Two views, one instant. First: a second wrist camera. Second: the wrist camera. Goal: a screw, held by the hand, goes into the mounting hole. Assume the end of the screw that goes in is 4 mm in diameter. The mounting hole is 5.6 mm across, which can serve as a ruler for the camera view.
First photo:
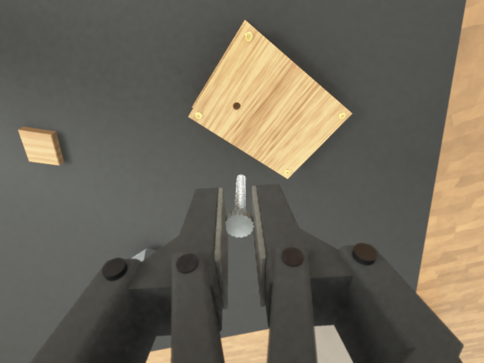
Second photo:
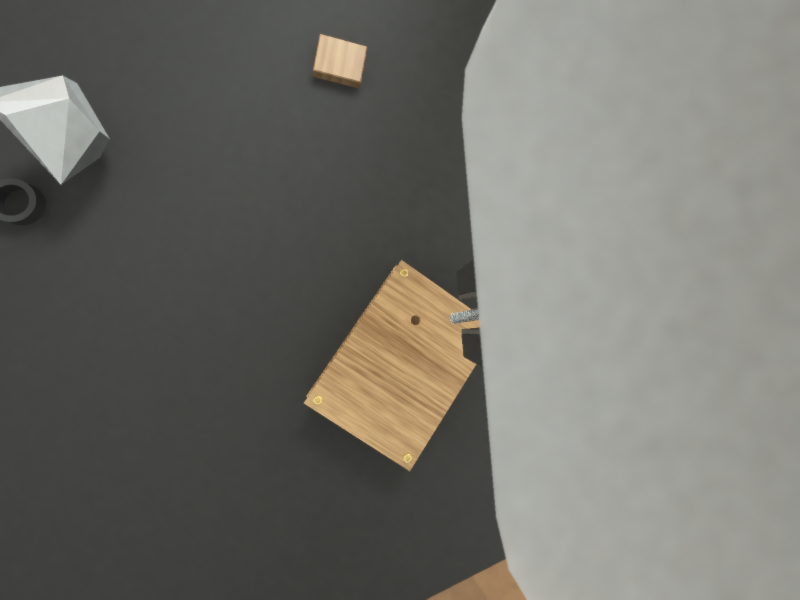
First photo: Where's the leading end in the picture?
(241, 178)

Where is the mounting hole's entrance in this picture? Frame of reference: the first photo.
(236, 106)

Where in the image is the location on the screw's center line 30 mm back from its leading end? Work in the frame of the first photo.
(239, 221)

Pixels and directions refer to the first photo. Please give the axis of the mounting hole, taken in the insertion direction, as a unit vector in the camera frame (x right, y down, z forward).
[-0.04, -0.58, 0.81]

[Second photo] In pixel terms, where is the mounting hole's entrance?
(415, 320)

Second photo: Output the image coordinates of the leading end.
(454, 318)

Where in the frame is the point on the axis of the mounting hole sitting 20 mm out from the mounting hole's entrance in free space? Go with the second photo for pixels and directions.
(423, 320)

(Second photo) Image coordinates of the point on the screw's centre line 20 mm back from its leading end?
(478, 314)

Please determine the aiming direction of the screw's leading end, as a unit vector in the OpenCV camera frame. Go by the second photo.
[-0.27, 0.12, 0.96]

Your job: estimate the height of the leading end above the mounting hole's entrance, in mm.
85.1 mm

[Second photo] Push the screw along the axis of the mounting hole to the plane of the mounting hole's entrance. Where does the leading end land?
(410, 320)

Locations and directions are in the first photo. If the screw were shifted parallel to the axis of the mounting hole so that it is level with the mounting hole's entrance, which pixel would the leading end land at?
(237, 110)

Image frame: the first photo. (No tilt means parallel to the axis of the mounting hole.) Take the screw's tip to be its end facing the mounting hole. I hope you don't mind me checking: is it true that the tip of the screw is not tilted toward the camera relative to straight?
Yes

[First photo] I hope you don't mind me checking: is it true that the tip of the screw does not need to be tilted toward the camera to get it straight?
No

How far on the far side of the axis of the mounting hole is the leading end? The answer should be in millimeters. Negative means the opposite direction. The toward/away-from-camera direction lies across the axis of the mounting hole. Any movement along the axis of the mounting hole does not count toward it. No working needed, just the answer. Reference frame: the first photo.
3.1

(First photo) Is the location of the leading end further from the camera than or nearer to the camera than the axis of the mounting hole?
Further

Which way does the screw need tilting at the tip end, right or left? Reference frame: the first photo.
Left

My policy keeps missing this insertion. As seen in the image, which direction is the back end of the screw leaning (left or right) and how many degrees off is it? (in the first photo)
Left, 3 degrees

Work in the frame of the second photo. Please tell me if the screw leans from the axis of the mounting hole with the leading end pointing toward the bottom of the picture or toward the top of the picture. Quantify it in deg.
Down, 3 degrees
